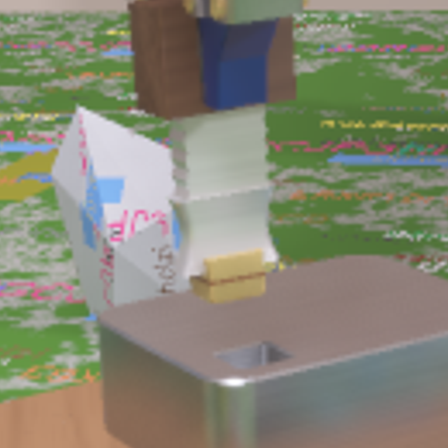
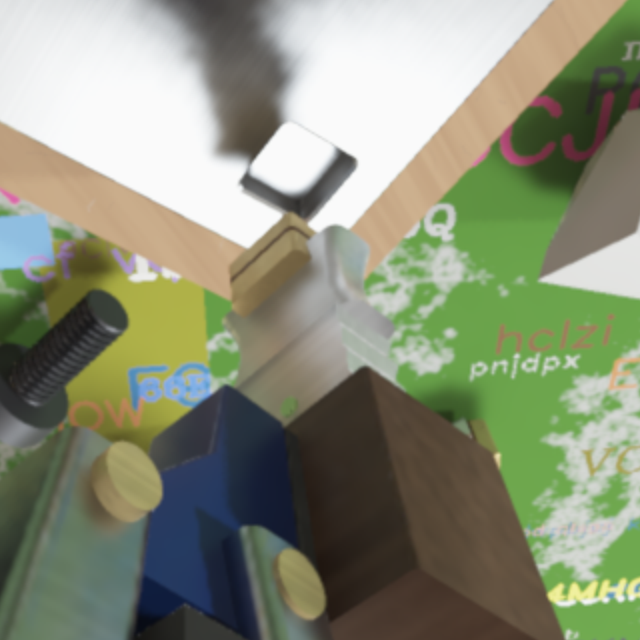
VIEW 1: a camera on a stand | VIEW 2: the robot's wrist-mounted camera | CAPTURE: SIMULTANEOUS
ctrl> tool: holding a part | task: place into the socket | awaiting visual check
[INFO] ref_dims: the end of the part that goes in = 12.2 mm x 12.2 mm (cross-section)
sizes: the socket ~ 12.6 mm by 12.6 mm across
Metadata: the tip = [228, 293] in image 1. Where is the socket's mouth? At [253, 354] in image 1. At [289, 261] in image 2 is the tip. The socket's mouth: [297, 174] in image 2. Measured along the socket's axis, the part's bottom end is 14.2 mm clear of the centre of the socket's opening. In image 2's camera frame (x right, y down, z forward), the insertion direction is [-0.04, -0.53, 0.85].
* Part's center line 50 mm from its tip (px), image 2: [350, 605]
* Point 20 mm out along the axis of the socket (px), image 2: [321, 258]
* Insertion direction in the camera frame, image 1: [0.09, 0.88, 0.47]
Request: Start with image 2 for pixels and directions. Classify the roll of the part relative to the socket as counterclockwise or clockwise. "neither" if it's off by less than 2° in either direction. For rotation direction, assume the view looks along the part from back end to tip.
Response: Clockwise
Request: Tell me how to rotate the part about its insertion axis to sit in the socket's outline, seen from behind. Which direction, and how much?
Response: Counterclockwise, 7 degrees
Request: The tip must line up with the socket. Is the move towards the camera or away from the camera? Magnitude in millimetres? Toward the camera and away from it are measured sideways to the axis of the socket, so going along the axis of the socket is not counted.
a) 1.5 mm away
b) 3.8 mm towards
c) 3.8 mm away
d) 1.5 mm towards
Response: b
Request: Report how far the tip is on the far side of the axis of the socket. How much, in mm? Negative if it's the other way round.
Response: 3.8
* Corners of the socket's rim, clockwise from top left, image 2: [288, 122], [358, 162], [305, 224], [237, 187]
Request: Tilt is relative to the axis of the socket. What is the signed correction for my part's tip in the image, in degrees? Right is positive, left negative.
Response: -2°
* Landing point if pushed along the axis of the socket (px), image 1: [230, 360]
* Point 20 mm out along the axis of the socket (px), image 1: [250, 260]
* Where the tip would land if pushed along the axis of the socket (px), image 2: [275, 202]
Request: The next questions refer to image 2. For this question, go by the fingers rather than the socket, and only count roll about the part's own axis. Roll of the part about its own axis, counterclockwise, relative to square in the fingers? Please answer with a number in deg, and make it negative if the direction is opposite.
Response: 3
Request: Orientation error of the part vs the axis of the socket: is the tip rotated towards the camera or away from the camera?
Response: Away
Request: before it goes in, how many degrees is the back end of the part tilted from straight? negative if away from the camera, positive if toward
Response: +2°
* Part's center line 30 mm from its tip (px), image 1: [218, 143]
